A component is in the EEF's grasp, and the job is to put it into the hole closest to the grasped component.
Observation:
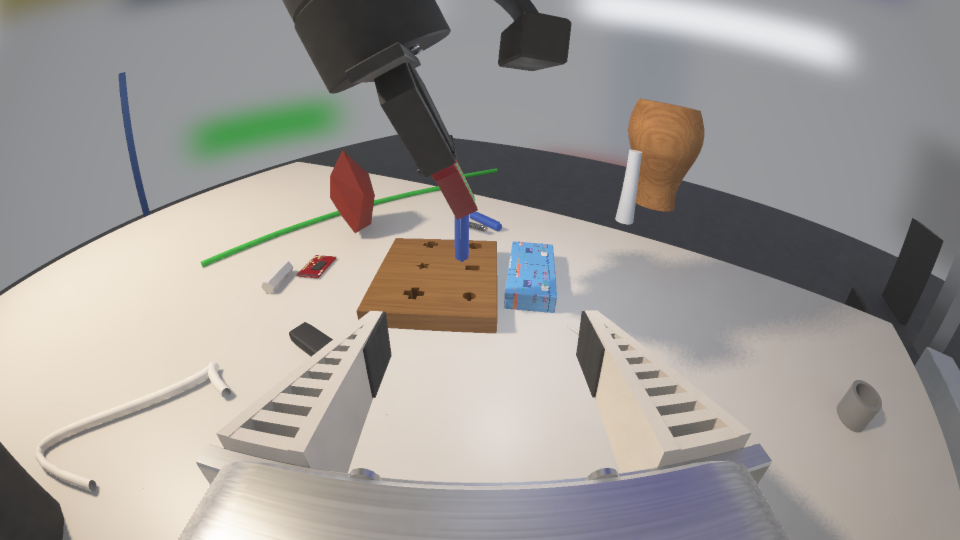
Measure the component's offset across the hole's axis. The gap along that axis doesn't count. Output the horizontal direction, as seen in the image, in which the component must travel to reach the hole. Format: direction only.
right
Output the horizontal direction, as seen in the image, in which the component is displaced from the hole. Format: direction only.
left
